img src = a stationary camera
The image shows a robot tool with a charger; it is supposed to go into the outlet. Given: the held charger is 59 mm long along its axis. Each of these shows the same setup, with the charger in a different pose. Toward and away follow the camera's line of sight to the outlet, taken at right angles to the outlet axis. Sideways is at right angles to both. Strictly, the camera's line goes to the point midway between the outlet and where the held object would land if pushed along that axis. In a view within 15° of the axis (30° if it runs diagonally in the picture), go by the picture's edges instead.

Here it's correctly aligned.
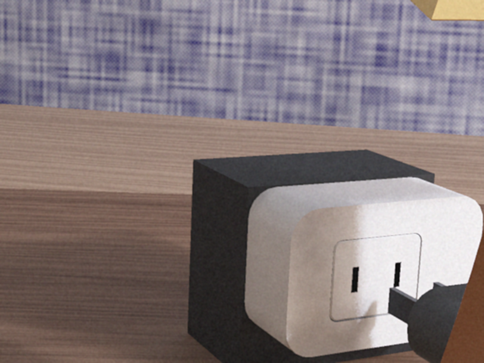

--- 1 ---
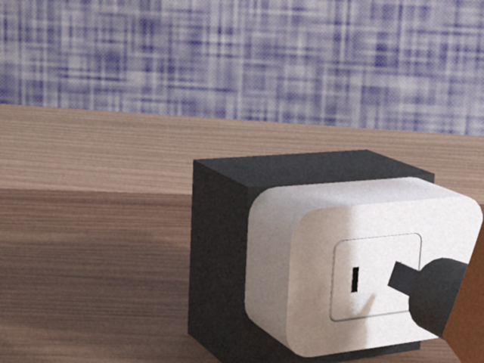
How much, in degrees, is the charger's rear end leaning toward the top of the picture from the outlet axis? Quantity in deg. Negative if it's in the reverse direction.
1
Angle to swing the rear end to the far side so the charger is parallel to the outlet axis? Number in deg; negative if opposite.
2
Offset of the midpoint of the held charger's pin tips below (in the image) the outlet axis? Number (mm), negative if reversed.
-4
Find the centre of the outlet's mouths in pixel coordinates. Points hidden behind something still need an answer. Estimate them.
[376, 277]

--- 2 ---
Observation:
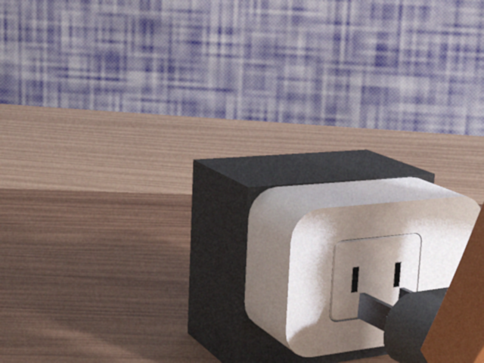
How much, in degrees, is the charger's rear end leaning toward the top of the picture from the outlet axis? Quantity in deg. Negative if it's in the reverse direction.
3
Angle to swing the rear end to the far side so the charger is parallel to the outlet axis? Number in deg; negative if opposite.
-6
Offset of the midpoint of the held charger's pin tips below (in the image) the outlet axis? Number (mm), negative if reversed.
5
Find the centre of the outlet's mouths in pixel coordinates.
[376, 277]

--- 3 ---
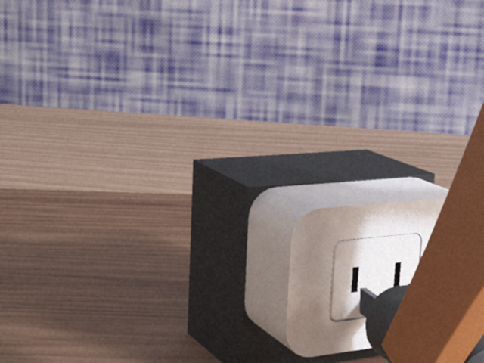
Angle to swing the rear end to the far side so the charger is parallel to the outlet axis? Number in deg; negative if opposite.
8
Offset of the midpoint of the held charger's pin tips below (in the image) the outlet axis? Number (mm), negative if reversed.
3
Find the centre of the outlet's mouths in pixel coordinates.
[376, 277]
